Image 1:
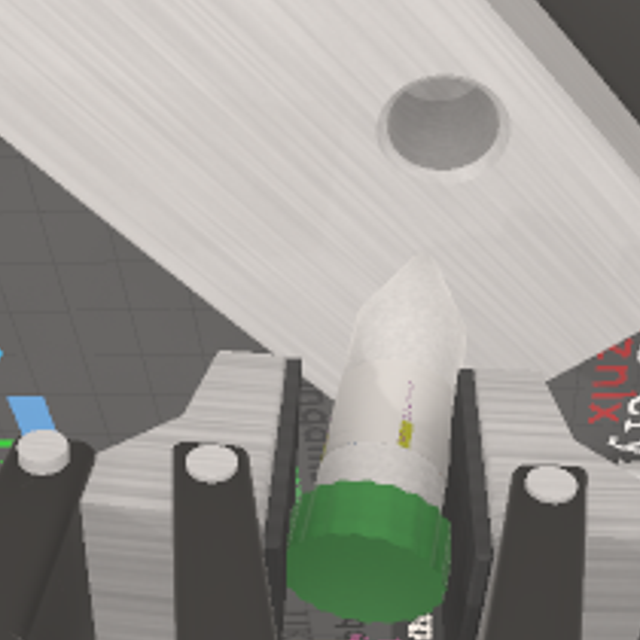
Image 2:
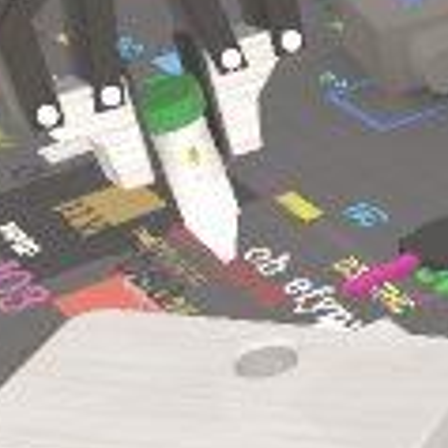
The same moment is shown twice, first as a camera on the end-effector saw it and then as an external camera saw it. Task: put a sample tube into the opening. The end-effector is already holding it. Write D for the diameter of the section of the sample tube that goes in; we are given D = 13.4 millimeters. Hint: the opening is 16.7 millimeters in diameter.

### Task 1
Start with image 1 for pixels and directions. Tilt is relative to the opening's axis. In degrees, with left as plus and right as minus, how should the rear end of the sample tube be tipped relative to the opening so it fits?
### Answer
-8.5°

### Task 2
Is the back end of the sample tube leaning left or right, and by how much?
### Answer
Left, 8.5°
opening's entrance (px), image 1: [443, 131]
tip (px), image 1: [423, 264]
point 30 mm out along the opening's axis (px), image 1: [452, 268]
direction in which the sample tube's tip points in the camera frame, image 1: [0.18, -0.65, 0.74]
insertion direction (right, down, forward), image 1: [0.03, -0.65, 0.76]
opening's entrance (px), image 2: [265, 357]
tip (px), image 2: [228, 257]
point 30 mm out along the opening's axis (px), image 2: [242, 253]
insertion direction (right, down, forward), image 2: [0.12, 0.80, 0.58]
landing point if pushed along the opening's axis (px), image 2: [250, 361]
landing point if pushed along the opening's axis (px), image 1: [418, 127]

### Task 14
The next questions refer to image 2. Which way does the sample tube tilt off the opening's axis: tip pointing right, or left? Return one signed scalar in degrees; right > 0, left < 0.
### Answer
+7.9
